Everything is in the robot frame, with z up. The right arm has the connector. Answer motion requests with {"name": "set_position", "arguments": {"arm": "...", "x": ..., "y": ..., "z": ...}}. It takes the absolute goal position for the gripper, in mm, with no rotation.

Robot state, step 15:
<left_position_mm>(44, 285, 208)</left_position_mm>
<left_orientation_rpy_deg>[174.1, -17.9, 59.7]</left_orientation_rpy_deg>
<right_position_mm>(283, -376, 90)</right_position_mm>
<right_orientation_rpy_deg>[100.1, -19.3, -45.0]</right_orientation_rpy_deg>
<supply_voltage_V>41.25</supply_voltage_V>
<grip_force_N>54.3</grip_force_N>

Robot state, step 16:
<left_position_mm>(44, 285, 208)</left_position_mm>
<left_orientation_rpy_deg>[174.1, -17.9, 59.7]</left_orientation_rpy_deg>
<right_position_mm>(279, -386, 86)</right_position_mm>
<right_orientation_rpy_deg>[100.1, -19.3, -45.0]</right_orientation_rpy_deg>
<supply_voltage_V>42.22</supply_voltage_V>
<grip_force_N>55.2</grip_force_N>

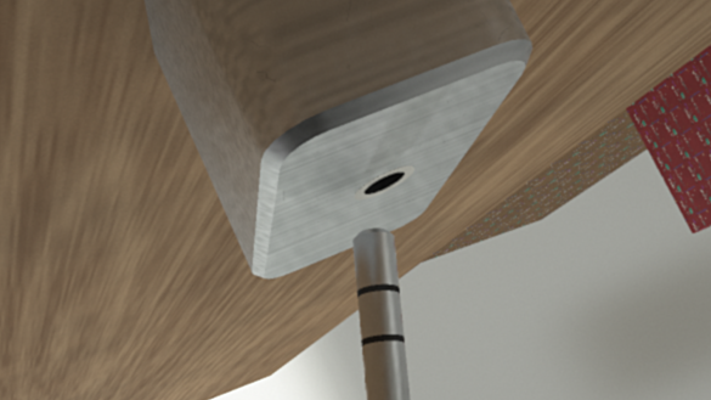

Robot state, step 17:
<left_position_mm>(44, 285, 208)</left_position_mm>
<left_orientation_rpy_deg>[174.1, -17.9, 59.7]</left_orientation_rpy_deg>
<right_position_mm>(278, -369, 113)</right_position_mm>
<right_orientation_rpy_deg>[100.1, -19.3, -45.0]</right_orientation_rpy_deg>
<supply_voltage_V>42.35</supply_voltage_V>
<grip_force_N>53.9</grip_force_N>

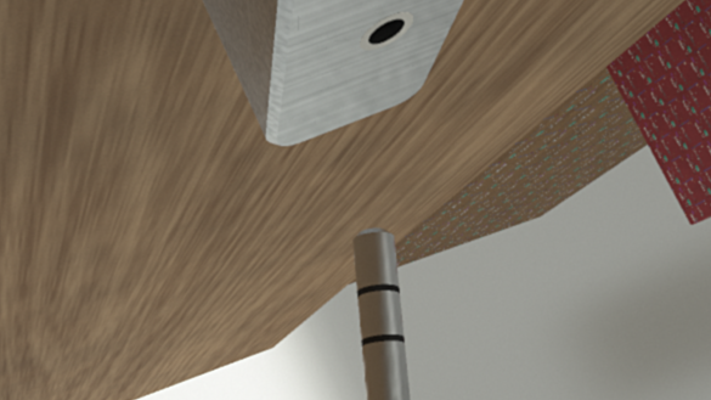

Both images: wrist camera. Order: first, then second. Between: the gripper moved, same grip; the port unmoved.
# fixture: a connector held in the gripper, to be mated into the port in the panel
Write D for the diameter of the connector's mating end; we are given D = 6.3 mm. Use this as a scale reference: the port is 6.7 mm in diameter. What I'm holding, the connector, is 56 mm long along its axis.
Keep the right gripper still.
{"name": "set_position", "arguments": {"arm": "right", "x": 278, "y": -369, "z": 113}}
